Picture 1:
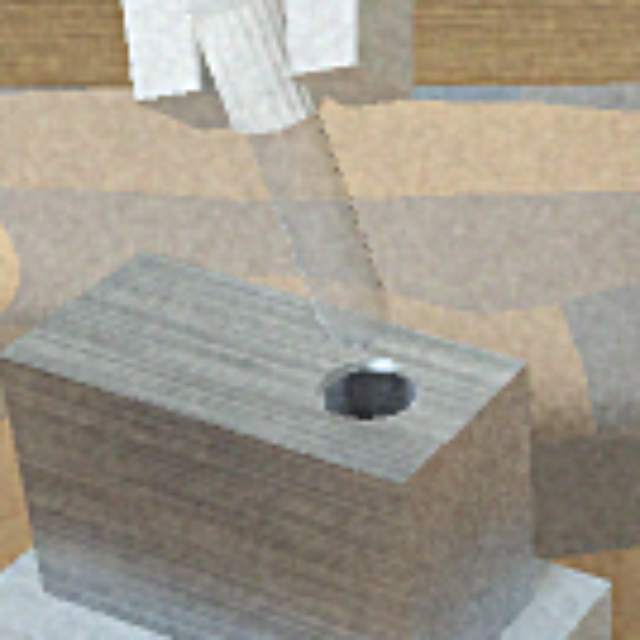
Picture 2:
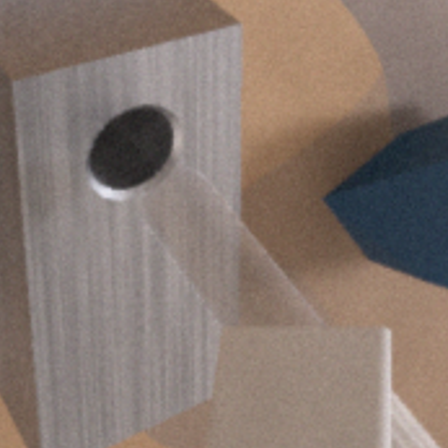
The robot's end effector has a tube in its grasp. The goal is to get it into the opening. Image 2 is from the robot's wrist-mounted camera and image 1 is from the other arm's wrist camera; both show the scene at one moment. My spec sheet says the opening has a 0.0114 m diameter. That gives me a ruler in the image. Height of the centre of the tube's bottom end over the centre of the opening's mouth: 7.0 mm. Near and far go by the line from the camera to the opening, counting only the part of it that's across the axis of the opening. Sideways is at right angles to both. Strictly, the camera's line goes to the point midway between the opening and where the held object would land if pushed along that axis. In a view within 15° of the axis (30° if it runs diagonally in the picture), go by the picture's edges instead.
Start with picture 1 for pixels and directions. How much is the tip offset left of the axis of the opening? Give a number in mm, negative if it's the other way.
0.0
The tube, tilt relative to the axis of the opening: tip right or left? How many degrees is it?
15 degrees right
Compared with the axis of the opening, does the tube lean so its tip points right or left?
right
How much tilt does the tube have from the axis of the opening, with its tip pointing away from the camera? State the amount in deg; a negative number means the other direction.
-4
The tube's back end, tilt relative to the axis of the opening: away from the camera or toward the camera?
away
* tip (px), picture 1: [366, 341]
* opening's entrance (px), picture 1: [369, 389]
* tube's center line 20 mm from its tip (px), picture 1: [310, 197]
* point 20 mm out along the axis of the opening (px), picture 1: [358, 248]
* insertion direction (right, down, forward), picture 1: [-0.03, 0.80, 0.59]
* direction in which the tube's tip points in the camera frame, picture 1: [0.23, 0.80, 0.55]
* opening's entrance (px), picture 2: [135, 152]
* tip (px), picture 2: [160, 179]
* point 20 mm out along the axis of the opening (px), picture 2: [211, 236]
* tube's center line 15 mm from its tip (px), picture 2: [227, 267]
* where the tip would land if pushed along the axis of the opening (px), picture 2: [135, 152]
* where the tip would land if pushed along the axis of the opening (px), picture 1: [369, 389]
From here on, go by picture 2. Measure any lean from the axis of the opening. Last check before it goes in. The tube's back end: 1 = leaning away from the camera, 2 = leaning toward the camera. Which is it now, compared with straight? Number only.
1
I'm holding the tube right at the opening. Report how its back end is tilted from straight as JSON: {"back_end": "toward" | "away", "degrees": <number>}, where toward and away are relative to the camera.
{"back_end": "away", "degrees": 15}
